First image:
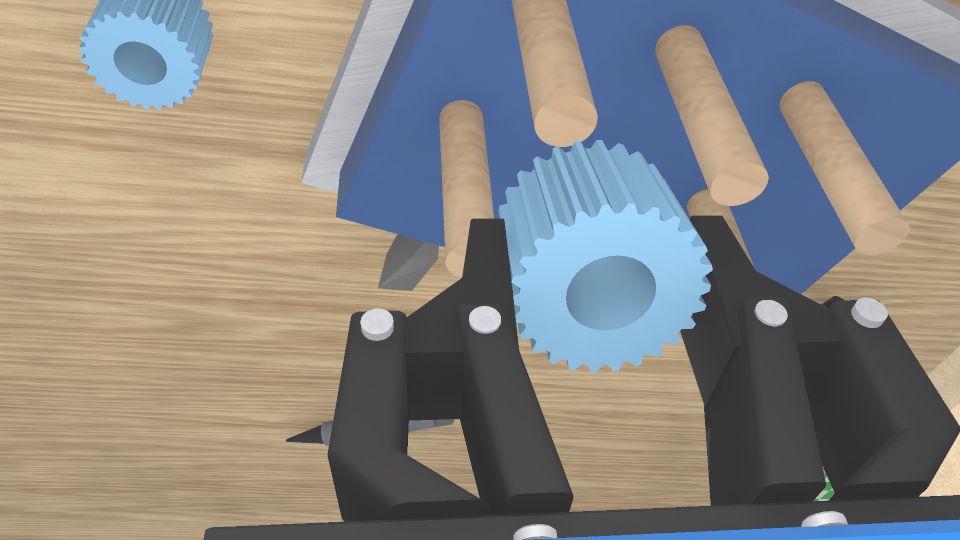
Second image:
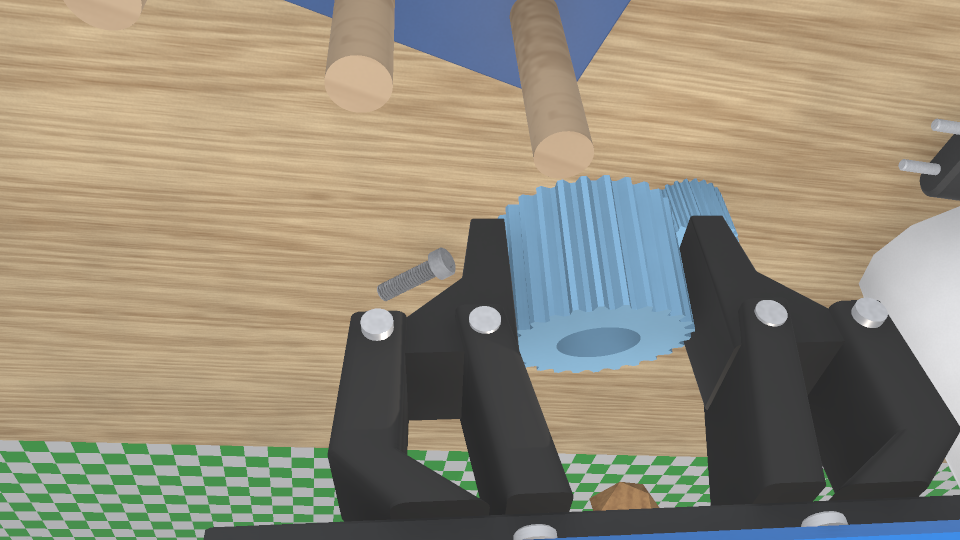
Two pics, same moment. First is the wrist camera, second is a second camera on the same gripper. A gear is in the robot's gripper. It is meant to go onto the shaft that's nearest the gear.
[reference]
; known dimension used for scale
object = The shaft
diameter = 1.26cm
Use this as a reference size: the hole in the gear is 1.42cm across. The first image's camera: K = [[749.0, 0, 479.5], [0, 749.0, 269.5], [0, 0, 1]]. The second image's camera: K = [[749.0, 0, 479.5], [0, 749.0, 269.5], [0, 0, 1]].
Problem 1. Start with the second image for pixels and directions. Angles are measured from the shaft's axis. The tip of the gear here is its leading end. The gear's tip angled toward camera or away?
toward

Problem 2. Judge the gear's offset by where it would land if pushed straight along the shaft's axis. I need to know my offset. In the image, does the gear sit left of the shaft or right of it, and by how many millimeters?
Right of it, 0.7 mm

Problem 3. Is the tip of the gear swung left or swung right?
It's swung right.

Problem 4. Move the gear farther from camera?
Yes
